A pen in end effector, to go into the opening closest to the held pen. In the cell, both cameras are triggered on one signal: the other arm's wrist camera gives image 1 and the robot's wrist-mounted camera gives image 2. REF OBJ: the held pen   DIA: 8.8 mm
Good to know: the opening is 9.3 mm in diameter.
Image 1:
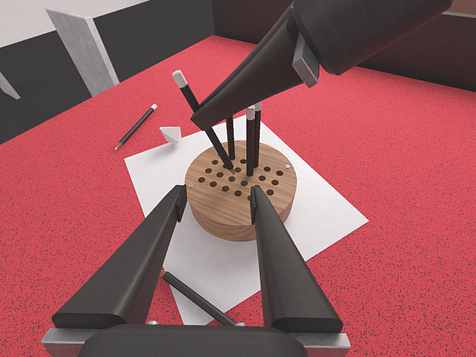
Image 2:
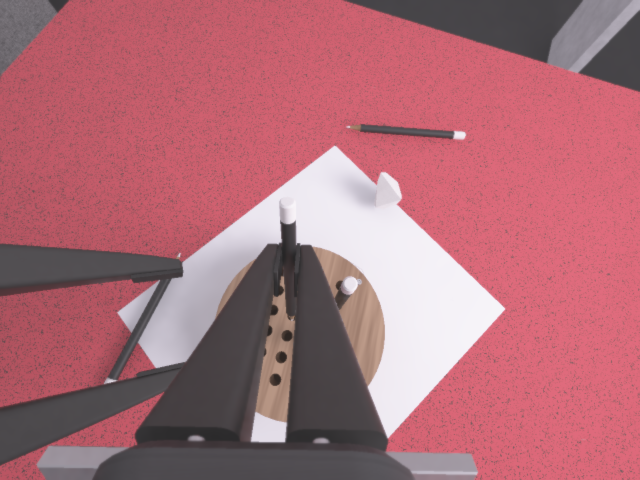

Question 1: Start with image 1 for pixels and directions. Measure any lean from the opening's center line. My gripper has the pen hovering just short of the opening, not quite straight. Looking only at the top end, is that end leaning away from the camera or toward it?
Away from the camera.
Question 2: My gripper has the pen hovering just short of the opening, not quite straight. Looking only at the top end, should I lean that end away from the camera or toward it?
Toward the camera.
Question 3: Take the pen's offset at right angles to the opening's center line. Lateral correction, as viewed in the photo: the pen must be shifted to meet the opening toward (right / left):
Left
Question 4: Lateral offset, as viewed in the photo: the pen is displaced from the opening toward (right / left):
Right
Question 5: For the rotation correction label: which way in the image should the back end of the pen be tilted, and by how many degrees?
Right, 20°
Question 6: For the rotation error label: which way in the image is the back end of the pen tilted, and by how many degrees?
Left, 20°
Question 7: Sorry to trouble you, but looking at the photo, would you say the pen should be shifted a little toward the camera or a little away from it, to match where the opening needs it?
away
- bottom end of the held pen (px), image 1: (235, 176)
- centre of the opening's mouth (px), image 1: (231, 179)
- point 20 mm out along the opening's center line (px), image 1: (231, 168)
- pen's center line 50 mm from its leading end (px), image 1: (217, 145)
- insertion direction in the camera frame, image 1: [0.03, 0.66, 0.75]
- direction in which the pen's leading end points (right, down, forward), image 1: [0.38, 0.67, 0.63]
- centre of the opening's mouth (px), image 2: (292, 315)
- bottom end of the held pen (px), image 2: (292, 320)
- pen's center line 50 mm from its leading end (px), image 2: (290, 288)
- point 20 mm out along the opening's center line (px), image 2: (291, 312)
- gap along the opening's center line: 0.6 cm
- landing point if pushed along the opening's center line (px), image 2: (292, 321)
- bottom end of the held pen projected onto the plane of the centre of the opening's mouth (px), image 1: (235, 179)
